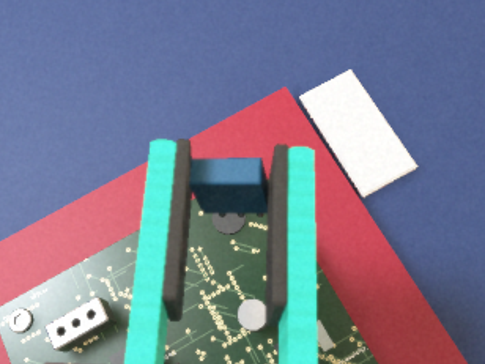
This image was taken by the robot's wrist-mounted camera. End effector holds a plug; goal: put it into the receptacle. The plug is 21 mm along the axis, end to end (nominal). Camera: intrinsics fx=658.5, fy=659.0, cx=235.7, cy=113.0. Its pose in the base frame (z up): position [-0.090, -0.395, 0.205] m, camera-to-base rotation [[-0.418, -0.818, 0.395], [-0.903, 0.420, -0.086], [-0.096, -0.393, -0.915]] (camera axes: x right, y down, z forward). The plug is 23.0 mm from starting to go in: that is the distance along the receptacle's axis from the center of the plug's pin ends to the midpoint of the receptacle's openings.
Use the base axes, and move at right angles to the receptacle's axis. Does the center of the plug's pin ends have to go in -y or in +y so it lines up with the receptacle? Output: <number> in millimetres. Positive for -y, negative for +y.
-40.7
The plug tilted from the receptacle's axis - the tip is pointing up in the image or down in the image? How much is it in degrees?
4.6° down
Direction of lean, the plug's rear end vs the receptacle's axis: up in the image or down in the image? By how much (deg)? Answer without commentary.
4.6° up
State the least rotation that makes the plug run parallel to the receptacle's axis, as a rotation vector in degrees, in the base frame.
[0, -5, 0]
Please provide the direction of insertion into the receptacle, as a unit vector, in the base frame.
[0.00, 0.00, -1.00]
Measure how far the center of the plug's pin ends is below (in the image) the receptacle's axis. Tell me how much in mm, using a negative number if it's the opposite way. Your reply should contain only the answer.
-16.6
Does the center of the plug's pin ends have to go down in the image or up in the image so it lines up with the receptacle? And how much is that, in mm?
16.6 mm down
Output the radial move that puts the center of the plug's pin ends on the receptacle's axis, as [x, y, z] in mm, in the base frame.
[0.5, 40.7, 0.0]
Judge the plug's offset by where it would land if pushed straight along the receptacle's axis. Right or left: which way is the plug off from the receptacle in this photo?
It's off to the right.
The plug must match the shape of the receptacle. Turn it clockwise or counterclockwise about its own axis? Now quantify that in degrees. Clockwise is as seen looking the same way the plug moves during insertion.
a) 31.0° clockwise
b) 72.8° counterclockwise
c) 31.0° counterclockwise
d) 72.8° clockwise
c
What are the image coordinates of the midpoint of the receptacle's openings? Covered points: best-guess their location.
(75, 322)
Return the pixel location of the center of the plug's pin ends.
(241, 213)
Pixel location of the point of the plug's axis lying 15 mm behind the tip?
(229, 183)
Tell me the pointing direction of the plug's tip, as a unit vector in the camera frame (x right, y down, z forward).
[0.13, 0.46, 0.88]
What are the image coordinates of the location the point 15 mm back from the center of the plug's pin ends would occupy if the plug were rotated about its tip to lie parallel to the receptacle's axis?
(233, 190)
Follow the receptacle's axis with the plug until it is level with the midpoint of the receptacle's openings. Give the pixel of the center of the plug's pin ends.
(250, 240)
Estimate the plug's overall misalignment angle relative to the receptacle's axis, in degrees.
5.1
